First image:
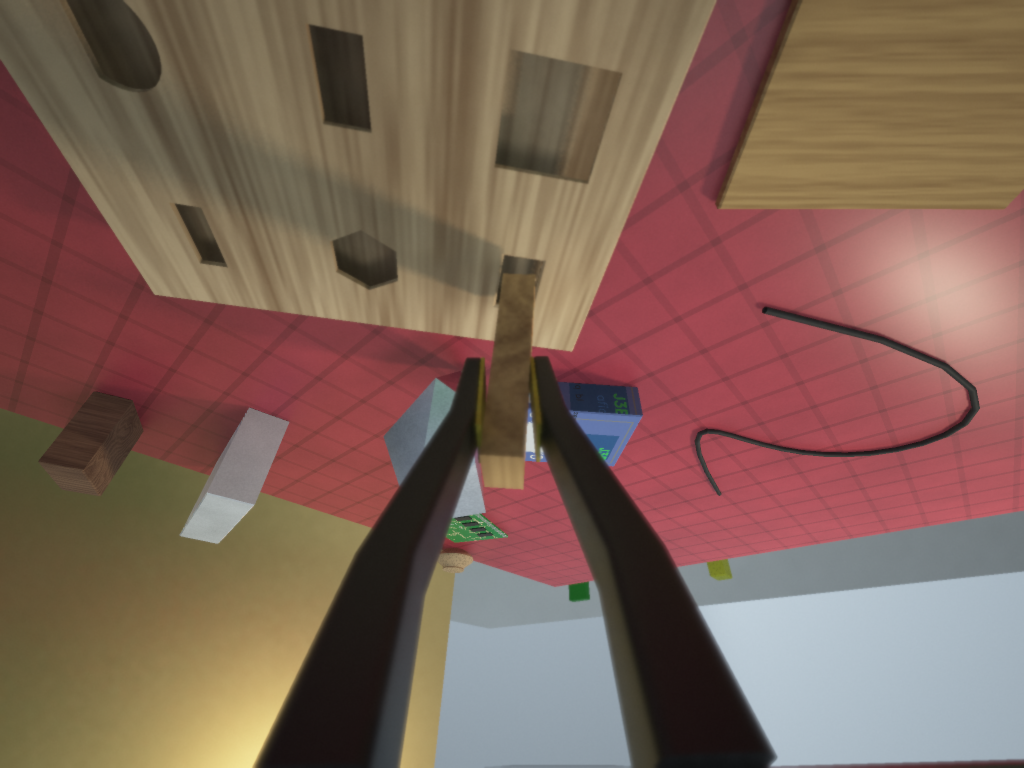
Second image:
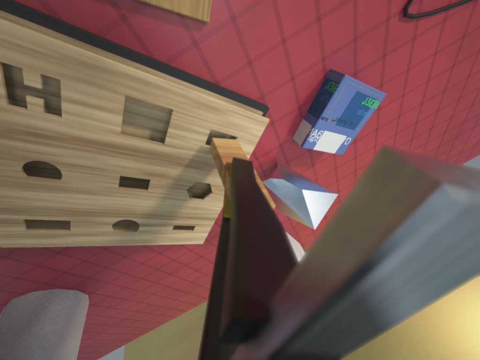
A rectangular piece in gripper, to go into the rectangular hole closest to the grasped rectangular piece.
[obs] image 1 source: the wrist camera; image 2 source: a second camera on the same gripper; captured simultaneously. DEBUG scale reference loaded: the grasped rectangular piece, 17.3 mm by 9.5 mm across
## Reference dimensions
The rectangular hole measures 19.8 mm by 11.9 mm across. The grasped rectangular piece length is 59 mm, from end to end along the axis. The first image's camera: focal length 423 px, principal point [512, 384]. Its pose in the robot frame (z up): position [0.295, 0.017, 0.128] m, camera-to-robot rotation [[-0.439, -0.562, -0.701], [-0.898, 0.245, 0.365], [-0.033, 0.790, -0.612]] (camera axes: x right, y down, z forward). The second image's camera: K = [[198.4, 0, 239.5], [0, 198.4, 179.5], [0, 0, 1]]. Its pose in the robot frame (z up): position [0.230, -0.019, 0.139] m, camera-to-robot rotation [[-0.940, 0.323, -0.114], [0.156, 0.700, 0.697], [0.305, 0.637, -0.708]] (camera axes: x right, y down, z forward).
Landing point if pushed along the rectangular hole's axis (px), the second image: [221, 141]
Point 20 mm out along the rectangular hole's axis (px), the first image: [516, 330]
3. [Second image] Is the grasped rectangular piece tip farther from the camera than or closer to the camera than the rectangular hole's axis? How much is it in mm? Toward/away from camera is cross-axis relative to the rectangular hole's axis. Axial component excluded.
Closer, 0.4 mm
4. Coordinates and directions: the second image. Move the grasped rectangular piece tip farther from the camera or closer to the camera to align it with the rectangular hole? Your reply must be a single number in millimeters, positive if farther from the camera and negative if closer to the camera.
+0.4
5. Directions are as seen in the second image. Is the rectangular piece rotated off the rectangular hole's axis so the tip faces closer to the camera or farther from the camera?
Closer
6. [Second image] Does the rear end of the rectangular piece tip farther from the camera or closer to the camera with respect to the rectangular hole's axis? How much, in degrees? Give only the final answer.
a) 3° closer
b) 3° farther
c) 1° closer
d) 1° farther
b
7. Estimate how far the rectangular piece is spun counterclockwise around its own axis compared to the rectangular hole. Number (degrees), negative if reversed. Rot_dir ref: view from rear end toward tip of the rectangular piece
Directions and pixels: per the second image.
+10
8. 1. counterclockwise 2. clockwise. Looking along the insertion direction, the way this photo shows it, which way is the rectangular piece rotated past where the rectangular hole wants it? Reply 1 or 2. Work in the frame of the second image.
1
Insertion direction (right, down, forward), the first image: [0.03, -0.79, 0.61]
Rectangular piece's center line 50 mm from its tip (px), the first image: [506, 439]
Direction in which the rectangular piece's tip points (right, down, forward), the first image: [0.07, -0.81, 0.59]
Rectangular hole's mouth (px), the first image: [517, 285]
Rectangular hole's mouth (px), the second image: [221, 141]
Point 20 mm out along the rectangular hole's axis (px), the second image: [228, 157]
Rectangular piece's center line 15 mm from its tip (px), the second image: [229, 158]
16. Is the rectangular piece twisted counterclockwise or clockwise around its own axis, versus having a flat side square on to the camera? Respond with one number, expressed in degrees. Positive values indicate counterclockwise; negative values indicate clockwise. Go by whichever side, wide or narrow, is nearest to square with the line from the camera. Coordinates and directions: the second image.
-35
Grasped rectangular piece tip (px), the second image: [223, 144]
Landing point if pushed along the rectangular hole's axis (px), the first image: [519, 285]
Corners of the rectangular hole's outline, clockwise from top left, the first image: [503, 256], [543, 262], [530, 310], [495, 305]
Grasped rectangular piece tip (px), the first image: [519, 296]
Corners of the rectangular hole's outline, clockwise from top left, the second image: [210, 130], [237, 137], [230, 151], [204, 145]
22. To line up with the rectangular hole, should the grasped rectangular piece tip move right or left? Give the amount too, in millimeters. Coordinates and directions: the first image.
Left, 0.5 mm
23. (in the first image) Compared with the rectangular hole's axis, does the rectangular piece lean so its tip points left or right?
Right
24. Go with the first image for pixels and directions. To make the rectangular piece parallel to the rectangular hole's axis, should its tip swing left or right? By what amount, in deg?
Left, 2°
